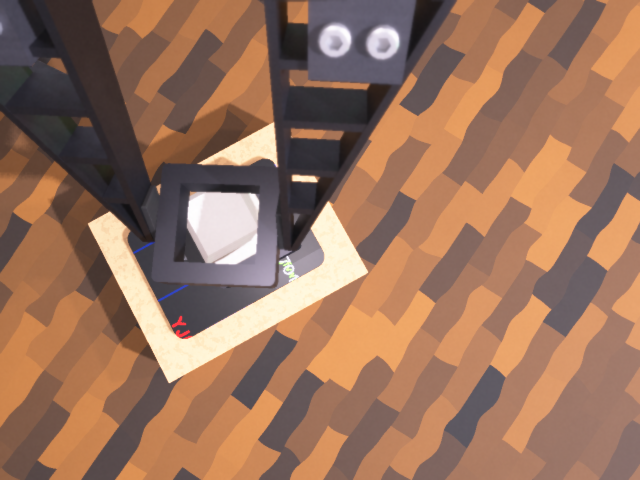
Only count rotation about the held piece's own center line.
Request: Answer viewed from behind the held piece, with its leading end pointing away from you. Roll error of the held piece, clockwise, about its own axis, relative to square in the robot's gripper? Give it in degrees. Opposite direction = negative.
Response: -1
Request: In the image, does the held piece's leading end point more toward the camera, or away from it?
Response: away
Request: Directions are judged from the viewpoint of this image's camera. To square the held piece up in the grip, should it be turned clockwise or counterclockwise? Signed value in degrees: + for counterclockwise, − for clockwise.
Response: -1
